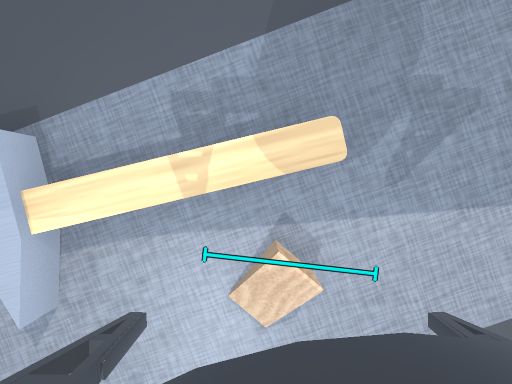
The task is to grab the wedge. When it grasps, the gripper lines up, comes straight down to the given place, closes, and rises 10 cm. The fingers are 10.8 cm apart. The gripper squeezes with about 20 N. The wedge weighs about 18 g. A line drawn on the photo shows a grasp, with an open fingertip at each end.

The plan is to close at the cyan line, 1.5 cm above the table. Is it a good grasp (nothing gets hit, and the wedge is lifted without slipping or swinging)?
No
